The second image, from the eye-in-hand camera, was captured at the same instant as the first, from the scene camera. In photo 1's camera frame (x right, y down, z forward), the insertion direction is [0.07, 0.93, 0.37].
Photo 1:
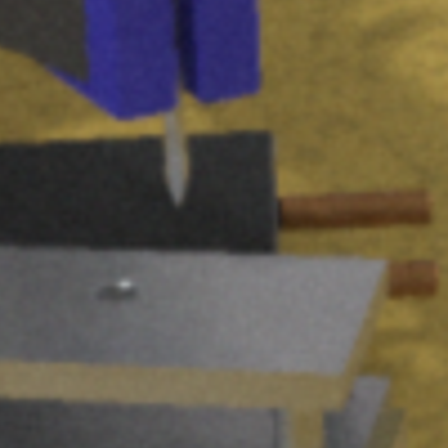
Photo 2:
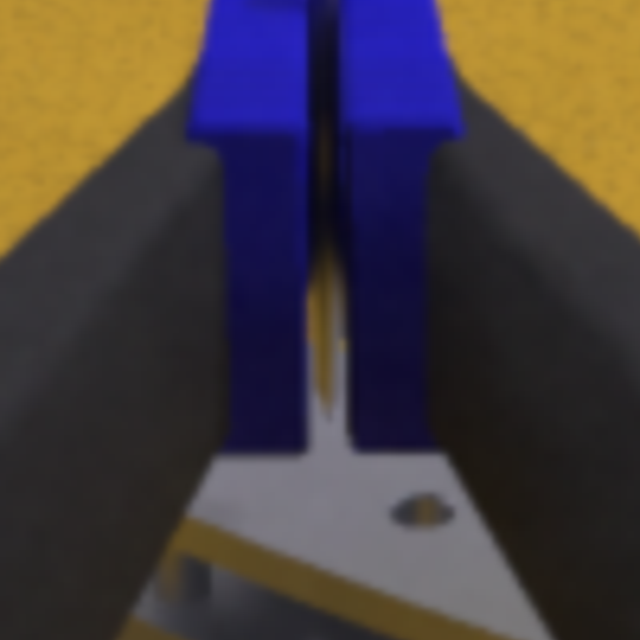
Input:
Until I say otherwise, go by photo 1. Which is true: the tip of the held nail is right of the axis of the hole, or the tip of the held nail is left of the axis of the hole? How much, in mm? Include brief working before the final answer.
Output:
Tip at (178, 204), hole at (116, 291)
Gap along the axis ≈ 8.2 mm
Pushed straight in, it lands at (181, 279)
Its miss has a component of 65.8 px right
Scale that way ≈ 9.89 px/mm
Offset = 65.8 / 9.89 = 6.7 mm
Answer: 6.7 mm right
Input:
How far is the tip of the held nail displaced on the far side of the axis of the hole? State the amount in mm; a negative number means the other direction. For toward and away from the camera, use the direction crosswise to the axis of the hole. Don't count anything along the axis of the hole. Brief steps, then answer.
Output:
Photo 1: tip at (178, 204), hole at (116, 291)
Photo 2: tip at (329, 421), hole at (421, 510)
Let g be the gap along the axis, d the offset away from photo 1's camera, and s the offset to the right in photo 1
s ≈ 6.7 mm
In photo 1 it looks 8.5 mm out along the axis: 0.92 g + 0.38 d = 8.5
In photo 2 it looks 7.0 mm out along the axis: 0.83 g - 0.52 d + 0.2 s = 7.0
Solving: g = 8.3 mm, d = 2.3 mm
Answer: 2.3
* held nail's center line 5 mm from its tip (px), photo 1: (176, 158)
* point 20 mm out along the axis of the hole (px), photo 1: (106, 106)
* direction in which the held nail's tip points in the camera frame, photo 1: [0.07, 0.93, 0.37]
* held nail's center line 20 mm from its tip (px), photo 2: (325, 186)
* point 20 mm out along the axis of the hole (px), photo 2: (423, 287)
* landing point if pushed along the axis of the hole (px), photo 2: (330, 509)
